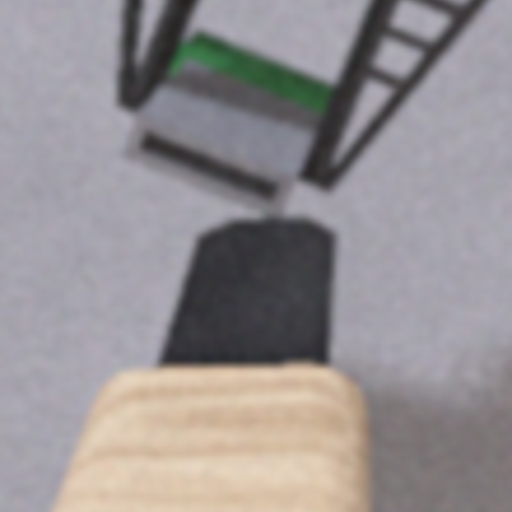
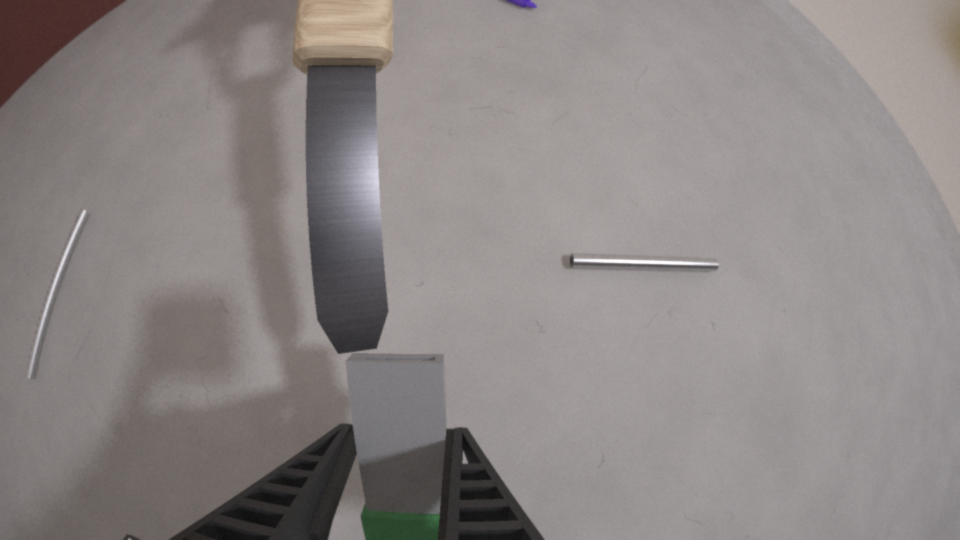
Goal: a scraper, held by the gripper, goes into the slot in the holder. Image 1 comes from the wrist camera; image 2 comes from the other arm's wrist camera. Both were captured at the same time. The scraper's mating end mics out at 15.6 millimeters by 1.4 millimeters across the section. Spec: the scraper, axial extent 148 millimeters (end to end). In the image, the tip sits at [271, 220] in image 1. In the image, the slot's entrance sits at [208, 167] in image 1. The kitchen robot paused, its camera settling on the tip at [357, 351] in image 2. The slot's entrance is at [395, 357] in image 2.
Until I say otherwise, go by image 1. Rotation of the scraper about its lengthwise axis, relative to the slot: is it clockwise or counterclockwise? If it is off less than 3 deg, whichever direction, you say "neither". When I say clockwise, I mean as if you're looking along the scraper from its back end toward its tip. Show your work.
Across its tip, its midline runs from [233, 221] to [308, 219]
Matched to the slot, that would run from [236, 206] to [305, 233]
So it's rolled about 23° counterclockwise
Final answer: counterclockwise
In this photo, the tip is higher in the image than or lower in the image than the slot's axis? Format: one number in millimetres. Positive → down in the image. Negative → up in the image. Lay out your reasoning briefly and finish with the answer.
Tip at [271, 220], slot at [208, 167]
Gap along the axis ≈ 0.4 mm
Pushed straight in, it lands at [271, 219]
Its miss has a component of 52.8 px down in the image
Scale that way ≈ 8.4 px/mm
Offset = 52.8 / 8.4 = 6.3 mm
Final answer: 6.3
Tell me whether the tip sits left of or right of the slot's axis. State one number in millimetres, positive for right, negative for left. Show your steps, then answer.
Tip at [271, 220], slot at [208, 167]
Gap along the axis ≈ 0.4 mm
Pushed straight in, it lands at [271, 219]
Its miss has a component of 60.8 px right
Scale that way ≈ 8.52 px/mm
Offset = 60.8 / 8.52 = 7.1 mm
Final answer: 7.1
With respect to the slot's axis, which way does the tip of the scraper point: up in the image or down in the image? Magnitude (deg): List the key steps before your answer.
Tip at [271, 220]
50 mm back along its center line: [242, 373]
If it were straight, that would be at [215, 356]
The difference has a component of 17.4 px down in the image
At about 10.55 px/mm, that's 17.4 / 10.55 = 1.6 mm
Its back end leans asin(1.6 / 50) = 2° that way, so its tip points up in the image
Final answer: up, 2 deg
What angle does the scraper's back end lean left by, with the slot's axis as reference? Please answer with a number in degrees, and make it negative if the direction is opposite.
-3
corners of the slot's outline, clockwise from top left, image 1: [145, 129], [279, 184], [271, 204], [138, 149]
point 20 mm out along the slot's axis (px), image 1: [183, 208]
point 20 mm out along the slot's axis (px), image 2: [390, 261]
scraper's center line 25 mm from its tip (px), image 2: [345, 235]
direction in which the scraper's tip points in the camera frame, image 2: [0.07, 0.99, 0.08]
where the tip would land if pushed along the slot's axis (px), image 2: [357, 352]
